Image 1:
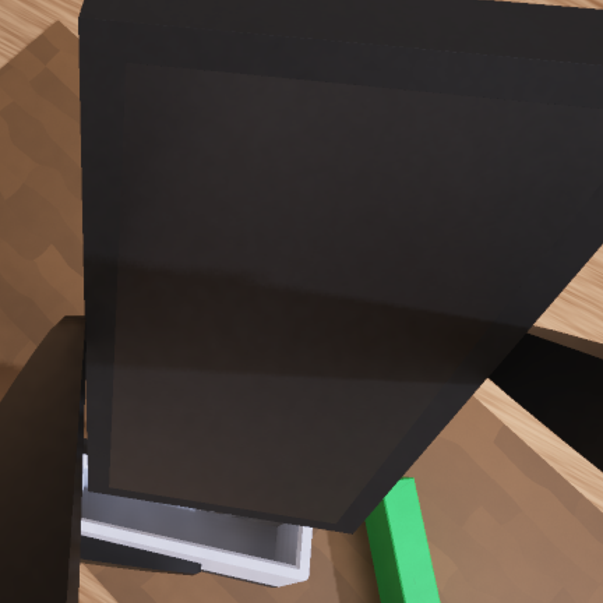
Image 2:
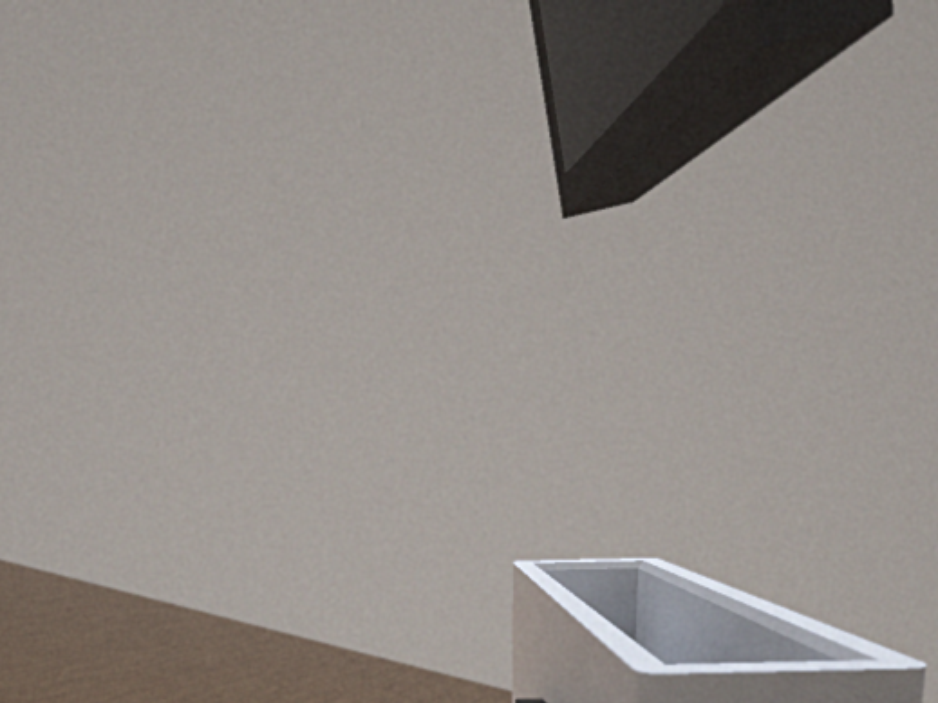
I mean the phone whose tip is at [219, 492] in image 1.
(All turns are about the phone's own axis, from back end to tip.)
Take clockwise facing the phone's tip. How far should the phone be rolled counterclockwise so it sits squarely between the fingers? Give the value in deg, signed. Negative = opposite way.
-9
